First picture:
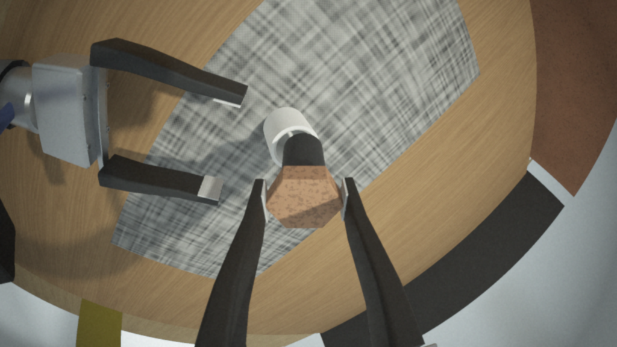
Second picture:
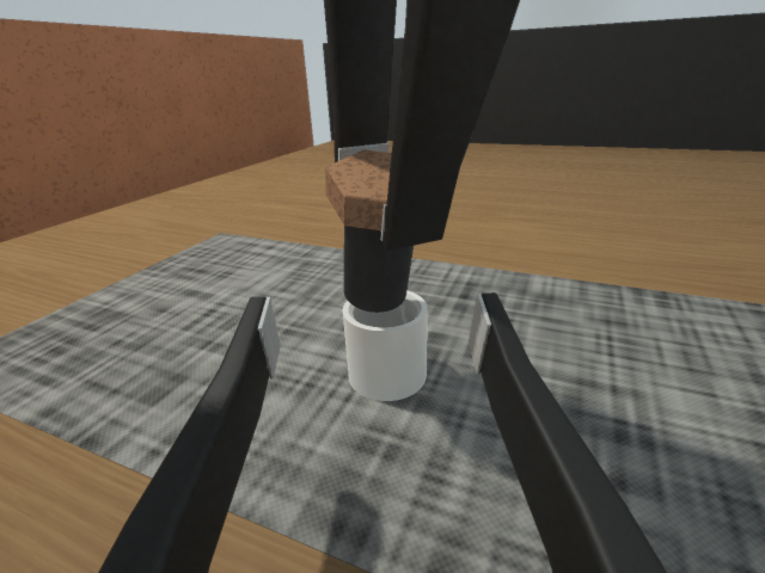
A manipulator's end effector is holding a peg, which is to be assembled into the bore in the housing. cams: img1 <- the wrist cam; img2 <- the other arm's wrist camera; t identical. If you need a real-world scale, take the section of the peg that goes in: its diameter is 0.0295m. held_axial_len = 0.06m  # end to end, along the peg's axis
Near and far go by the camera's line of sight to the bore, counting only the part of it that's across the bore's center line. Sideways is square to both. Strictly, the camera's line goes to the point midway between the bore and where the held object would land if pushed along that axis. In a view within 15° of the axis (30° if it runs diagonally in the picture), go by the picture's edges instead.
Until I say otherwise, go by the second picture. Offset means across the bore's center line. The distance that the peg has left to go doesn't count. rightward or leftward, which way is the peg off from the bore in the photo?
leftward

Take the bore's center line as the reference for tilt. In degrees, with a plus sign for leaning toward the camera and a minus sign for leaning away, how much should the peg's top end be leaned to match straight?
-14.5°

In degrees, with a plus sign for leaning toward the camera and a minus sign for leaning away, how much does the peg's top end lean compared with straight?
+14.5°

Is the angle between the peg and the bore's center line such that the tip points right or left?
Left

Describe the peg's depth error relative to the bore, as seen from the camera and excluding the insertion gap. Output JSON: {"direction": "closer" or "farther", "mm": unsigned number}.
{"direction": "farther", "mm": 2.9}

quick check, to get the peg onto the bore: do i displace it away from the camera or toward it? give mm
toward the camera, 2.9 mm
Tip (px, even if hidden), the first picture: (303, 148)
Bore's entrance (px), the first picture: (295, 148)
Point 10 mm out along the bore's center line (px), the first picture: (298, 155)
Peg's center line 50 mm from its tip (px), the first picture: (304, 194)
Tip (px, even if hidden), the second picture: (374, 293)
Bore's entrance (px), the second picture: (384, 307)
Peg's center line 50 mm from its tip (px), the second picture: (382, 198)
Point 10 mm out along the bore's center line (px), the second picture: (384, 288)
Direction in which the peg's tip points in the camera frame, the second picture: [-0.07, 0.75, 0.66]
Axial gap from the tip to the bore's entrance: 6.4 mm
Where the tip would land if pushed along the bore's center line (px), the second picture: (375, 304)
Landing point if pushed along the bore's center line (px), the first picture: (300, 144)
